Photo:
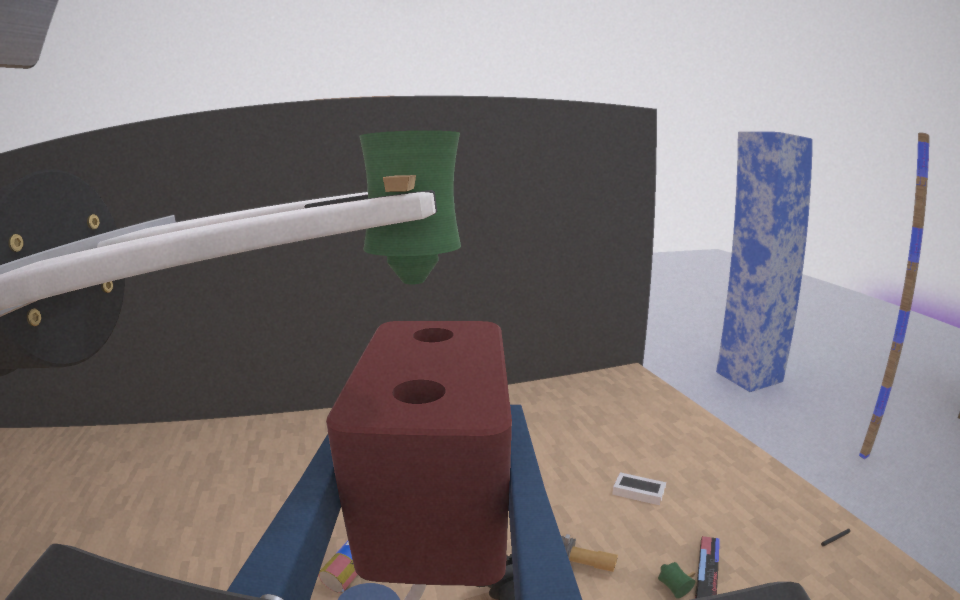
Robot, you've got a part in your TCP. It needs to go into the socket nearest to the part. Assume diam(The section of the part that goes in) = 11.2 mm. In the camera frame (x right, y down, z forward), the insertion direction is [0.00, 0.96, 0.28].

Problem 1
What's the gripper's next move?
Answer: It's lined up and straight, so guide it straight in.
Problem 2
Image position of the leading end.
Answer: [413, 281]
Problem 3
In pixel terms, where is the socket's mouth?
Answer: [418, 391]
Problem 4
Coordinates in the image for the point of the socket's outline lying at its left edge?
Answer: [392, 392]
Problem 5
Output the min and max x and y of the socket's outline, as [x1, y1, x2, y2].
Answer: [392, 379, 445, 403]
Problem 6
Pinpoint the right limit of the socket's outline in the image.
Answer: [445, 389]
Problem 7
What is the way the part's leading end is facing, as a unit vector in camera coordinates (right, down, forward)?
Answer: [0.00, 0.96, 0.28]
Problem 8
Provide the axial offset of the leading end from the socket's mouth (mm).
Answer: 26.8 mm
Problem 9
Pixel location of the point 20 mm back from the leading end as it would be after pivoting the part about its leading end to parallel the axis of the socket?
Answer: [411, 190]
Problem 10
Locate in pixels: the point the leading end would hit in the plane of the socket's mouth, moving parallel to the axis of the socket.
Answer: [418, 391]
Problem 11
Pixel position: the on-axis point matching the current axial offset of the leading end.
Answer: [413, 281]
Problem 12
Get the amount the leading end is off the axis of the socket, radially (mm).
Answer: 0.1 mm
